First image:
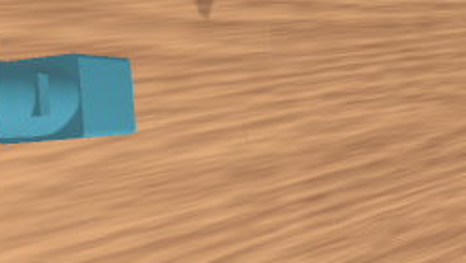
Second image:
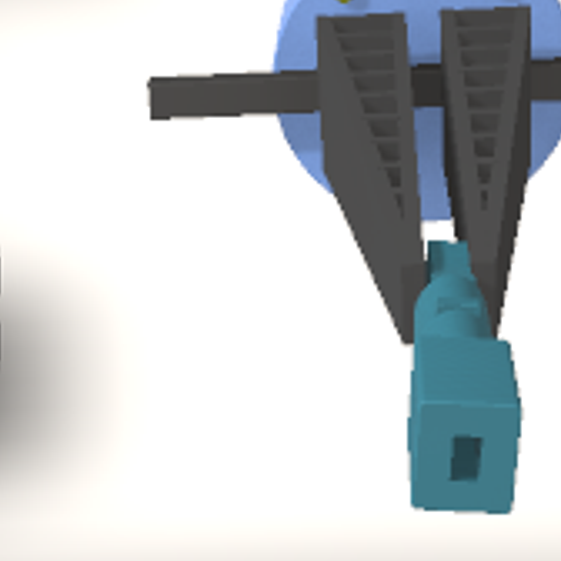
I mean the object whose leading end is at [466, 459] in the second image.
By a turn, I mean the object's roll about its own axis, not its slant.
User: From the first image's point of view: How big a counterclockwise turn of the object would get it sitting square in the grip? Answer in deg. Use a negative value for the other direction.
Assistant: -5
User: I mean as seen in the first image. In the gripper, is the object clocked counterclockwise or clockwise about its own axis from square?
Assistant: counterclockwise
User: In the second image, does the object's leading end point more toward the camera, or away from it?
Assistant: toward
